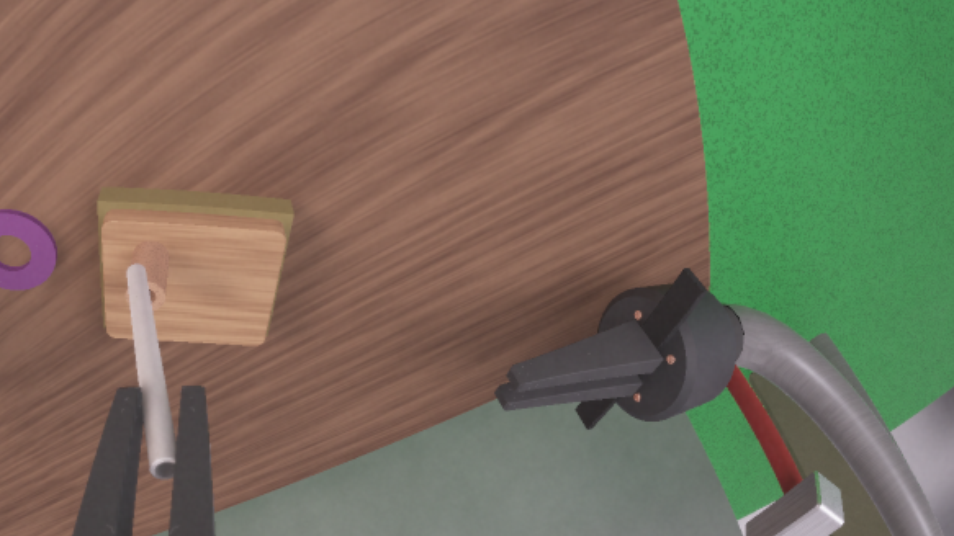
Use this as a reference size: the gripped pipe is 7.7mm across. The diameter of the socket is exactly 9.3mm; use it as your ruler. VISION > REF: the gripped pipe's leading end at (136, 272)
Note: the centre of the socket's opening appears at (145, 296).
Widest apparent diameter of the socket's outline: 22 px
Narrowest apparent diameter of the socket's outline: 16 px
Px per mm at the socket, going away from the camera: 1.8
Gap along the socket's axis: 8.2 mm
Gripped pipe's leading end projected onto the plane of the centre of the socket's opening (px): (138, 260)

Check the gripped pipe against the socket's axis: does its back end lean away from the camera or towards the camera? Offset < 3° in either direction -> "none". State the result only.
Towards

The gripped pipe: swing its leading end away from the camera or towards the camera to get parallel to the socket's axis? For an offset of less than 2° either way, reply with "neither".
Towards

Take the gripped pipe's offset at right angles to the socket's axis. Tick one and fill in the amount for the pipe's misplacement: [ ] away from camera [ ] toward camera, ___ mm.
Toward camera, 18.9 mm

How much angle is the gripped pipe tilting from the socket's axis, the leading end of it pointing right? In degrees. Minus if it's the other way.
-7.4

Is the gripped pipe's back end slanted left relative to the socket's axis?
No
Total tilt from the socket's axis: 14.8°
